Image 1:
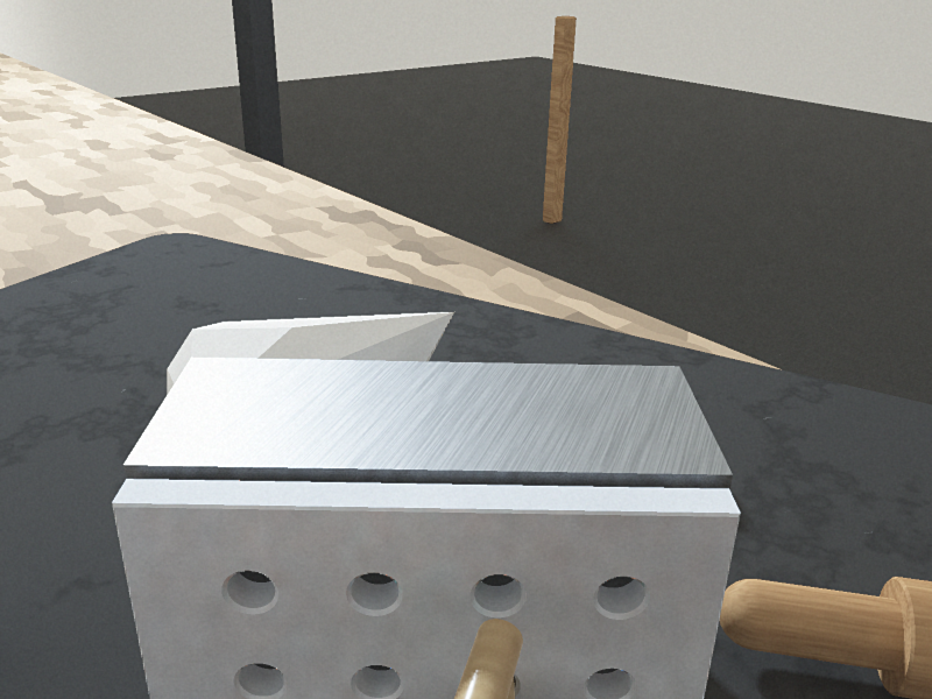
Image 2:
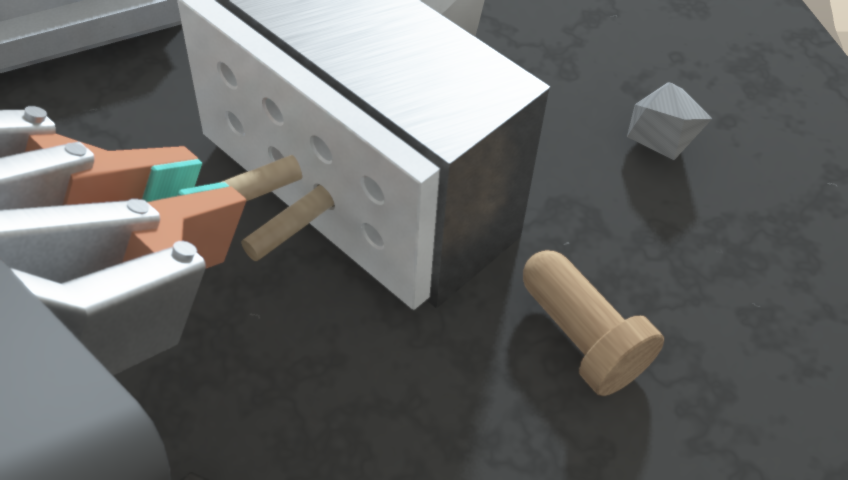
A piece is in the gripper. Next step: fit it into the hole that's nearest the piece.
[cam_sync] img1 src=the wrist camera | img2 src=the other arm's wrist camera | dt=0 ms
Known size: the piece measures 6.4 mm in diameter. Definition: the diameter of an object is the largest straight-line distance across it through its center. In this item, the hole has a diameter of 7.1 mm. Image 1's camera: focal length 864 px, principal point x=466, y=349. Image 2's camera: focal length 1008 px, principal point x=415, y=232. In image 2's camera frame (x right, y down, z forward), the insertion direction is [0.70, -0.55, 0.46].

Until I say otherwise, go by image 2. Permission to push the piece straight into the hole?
No. Tilt the piece's tail end 13° toward the bottom of the picture and 8° to the near side, pivoting on its tip. Then push it straight in.
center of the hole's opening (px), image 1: x=498, y=596
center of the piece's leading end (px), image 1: x=500, y=637
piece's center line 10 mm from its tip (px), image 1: x=483, y=691
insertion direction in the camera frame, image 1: [0.00, -0.44, 0.90]
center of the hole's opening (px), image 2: x=321, y=149
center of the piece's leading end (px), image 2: x=296, y=167
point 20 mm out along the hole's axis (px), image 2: x=258, y=193
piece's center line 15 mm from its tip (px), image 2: x=239, y=189
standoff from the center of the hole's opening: 8.1 mm
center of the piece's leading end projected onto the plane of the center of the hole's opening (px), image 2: x=321, y=149
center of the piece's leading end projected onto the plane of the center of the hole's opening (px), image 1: x=498, y=596
